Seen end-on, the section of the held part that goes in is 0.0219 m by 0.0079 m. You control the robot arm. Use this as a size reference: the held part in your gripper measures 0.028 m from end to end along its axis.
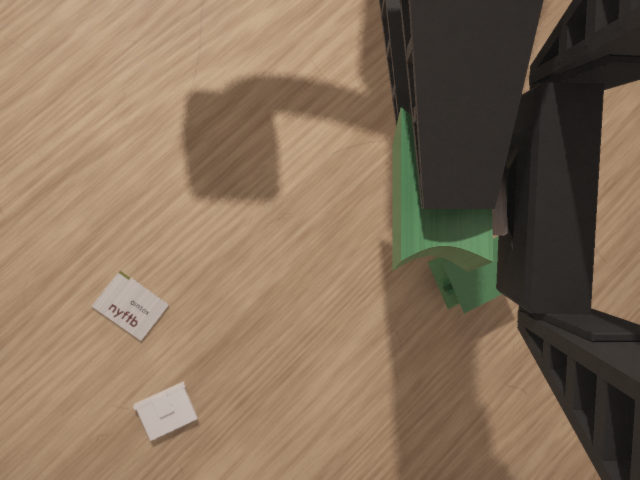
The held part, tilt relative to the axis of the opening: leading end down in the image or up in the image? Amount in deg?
Up, 1.0°
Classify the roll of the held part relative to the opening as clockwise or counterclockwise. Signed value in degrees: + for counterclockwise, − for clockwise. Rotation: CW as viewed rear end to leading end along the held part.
11.8
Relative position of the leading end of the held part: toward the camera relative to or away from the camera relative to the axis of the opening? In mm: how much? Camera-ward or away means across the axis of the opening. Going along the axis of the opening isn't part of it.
Toward, 8 mm
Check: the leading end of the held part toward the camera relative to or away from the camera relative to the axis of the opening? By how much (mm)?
Toward, 8 mm
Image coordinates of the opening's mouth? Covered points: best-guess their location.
[509, 196]
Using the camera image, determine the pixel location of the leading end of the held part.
[502, 196]
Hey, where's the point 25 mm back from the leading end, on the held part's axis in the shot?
[407, 196]
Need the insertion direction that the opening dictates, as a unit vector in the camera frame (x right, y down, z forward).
[1.00, 0.03, -0.06]
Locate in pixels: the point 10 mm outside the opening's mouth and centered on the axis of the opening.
[472, 195]
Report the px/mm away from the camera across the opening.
0.9
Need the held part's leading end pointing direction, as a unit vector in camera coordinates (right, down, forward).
[1.00, 0.01, -0.06]
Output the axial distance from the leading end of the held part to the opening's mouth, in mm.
4 mm
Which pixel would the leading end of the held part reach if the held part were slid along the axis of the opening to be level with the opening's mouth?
[517, 196]
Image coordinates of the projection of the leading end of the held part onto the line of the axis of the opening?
[495, 195]
